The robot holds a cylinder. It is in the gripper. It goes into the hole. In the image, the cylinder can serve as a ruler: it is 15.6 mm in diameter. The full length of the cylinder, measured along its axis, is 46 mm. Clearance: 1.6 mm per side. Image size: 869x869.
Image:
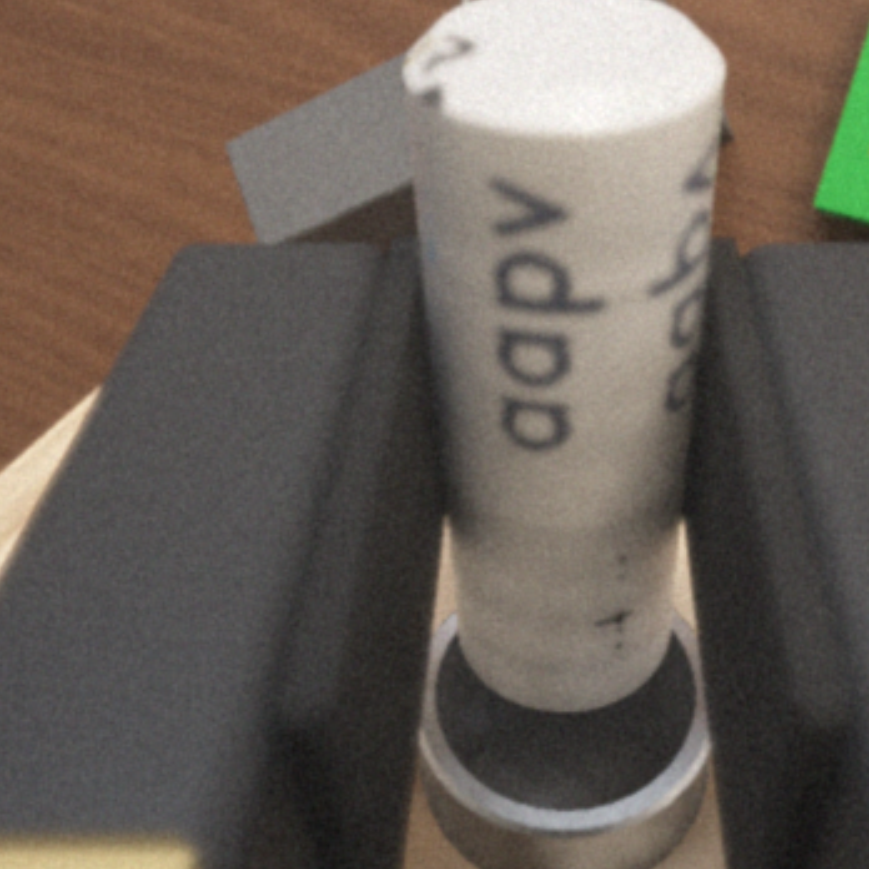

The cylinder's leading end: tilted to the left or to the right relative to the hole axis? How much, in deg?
0 degrees

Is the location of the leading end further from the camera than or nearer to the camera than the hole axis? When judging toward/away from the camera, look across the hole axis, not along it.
further

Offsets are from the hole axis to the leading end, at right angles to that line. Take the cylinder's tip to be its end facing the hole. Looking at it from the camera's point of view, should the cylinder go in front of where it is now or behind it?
front

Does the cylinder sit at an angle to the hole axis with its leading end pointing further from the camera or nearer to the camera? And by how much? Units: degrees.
nearer, 1 degree

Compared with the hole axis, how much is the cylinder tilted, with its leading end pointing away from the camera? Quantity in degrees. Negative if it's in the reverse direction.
-1

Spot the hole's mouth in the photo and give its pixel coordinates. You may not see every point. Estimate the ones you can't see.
x=565, y=683

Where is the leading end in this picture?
x=564, y=628

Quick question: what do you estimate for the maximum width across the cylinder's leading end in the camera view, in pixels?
171 px

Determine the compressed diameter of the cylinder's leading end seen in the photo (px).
142 px

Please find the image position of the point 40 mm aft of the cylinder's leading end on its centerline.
x=564, y=137

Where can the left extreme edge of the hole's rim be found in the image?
x=435, y=682

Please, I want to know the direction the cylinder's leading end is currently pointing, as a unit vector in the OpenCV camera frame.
[0.00, 0.81, 0.59]

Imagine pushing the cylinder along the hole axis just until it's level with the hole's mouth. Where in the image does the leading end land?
x=564, y=640
